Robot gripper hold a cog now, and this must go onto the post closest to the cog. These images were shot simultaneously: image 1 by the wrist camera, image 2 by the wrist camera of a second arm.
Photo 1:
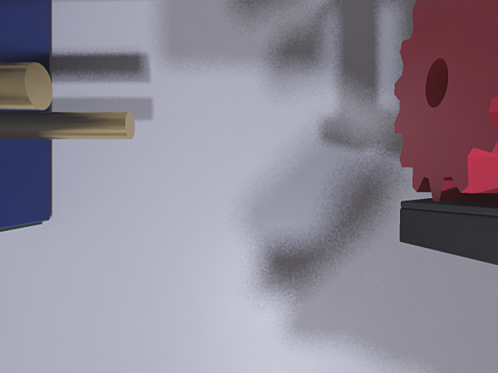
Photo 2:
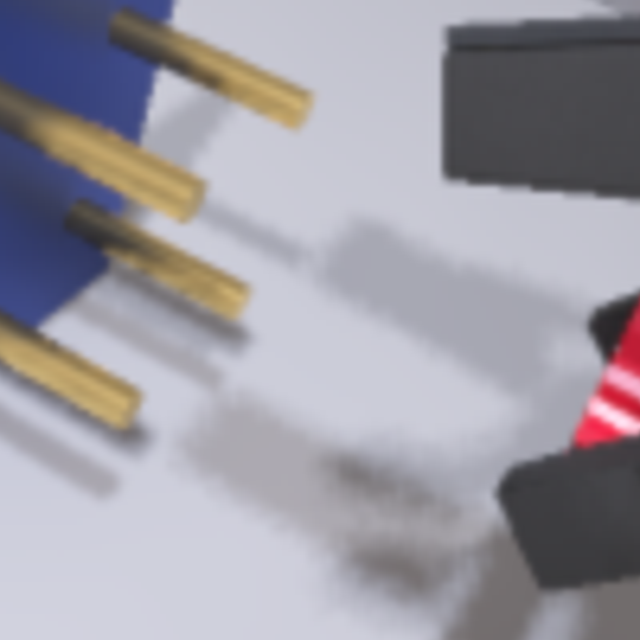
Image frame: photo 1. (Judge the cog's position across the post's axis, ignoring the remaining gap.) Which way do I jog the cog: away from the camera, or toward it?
toward
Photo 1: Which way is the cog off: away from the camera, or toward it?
away
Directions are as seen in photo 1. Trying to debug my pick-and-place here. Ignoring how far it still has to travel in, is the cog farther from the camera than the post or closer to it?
Farther
